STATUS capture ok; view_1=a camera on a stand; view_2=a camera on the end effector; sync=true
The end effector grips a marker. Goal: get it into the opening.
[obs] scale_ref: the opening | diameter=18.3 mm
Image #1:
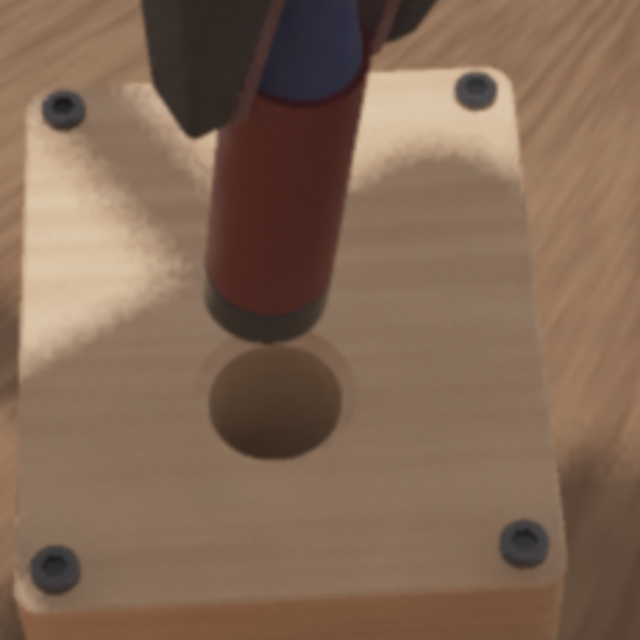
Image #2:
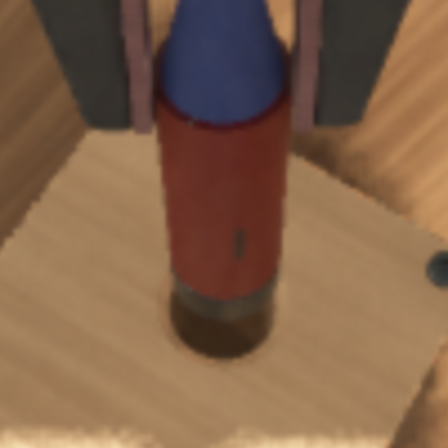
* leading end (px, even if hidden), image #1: (264, 293)
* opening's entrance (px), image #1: (274, 394)
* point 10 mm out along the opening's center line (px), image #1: (272, 355)
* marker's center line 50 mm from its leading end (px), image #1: (296, 62)
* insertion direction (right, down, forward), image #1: [0.00, 0.57, 0.82]
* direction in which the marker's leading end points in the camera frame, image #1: [-0.11, 0.53, 0.84]
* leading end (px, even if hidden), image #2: (225, 273)
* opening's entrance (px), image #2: (223, 303)
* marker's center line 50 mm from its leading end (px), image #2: (222, 84)
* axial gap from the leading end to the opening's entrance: 21 mm
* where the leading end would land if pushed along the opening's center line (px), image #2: (218, 315)
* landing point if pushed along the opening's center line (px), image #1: (271, 380)
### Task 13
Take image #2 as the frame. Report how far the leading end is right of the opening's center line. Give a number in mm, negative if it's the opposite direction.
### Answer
0
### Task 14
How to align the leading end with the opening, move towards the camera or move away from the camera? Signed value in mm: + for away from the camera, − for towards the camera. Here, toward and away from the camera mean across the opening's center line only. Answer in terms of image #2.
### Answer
2
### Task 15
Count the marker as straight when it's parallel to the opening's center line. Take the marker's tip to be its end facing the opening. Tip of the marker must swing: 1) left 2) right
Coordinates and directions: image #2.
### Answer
1
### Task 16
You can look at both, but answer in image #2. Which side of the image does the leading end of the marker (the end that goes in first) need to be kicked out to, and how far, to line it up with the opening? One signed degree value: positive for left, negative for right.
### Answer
5°
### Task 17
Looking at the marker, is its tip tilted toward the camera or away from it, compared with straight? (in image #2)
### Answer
toward
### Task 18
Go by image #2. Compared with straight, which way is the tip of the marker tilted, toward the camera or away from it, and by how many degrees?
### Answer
Toward the camera, 5°
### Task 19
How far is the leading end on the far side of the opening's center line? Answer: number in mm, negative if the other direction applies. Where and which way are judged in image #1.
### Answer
2
